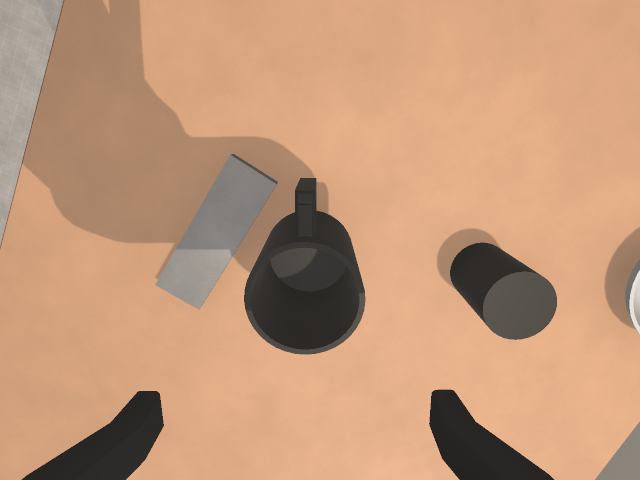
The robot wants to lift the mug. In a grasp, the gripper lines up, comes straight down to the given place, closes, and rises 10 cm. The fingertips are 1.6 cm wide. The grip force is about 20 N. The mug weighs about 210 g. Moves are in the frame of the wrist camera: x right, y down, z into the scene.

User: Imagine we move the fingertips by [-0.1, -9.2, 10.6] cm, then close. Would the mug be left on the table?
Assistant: No

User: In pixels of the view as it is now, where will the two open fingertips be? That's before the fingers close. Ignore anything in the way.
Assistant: [225, 195] and [383, 194]

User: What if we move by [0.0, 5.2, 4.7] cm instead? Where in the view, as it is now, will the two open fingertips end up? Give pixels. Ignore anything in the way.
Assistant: [199, 476] and [404, 476]
